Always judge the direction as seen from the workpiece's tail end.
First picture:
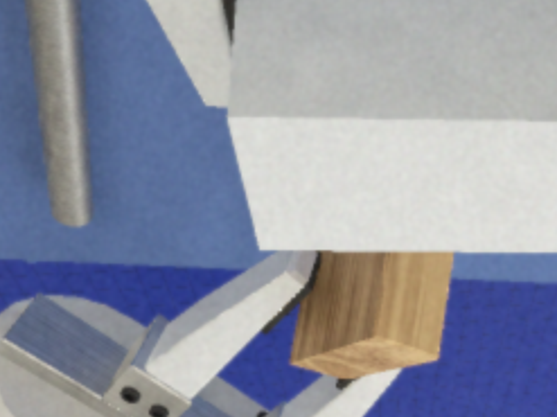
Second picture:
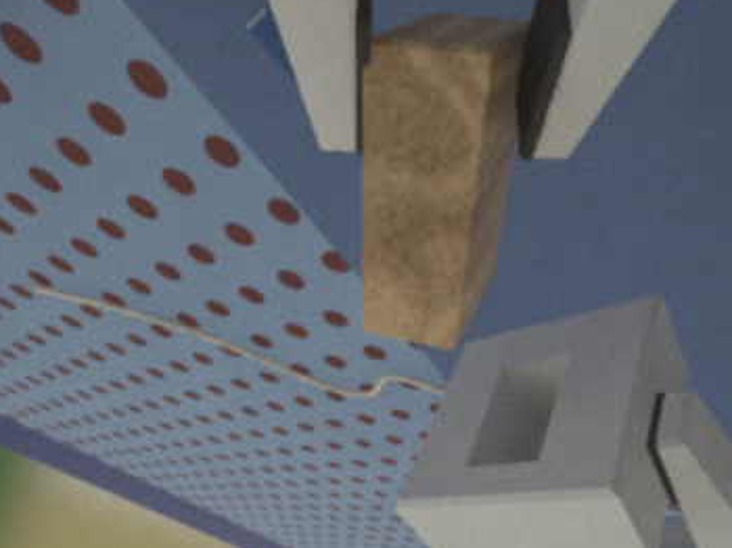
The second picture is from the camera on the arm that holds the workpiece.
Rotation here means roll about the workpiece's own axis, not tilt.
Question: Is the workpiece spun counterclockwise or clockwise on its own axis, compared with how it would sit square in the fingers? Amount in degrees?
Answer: 20° clockwise
